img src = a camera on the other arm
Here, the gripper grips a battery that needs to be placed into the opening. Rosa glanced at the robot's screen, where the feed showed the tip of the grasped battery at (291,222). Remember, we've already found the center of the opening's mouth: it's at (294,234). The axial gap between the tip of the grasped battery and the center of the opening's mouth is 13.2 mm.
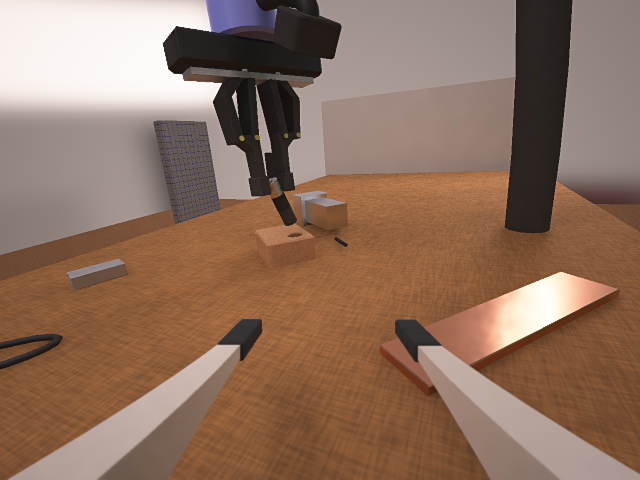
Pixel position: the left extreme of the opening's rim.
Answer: (287,235)
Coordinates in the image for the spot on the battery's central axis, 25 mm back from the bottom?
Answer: (281,202)
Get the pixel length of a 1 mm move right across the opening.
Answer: 0.9
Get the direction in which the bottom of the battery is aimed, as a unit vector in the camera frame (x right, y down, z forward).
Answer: [0.36, 0.78, 0.52]
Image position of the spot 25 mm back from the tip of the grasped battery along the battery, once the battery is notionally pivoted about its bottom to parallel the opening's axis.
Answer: (288,198)
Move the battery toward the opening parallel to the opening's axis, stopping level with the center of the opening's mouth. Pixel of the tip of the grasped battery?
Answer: (292,234)
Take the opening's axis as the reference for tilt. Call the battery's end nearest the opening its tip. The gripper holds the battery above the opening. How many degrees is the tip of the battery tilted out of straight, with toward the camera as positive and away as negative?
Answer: -14°
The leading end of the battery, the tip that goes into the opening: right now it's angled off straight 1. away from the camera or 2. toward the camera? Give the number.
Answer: 1
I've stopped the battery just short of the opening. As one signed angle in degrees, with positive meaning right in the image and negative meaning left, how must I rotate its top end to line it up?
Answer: 19°
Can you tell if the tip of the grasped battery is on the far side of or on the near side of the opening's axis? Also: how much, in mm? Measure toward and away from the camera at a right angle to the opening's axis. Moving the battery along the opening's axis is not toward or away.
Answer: Unclear from this view: somewhere between 9 mm to the near side and 7 mm to the far side. A closer look or another angle would help.
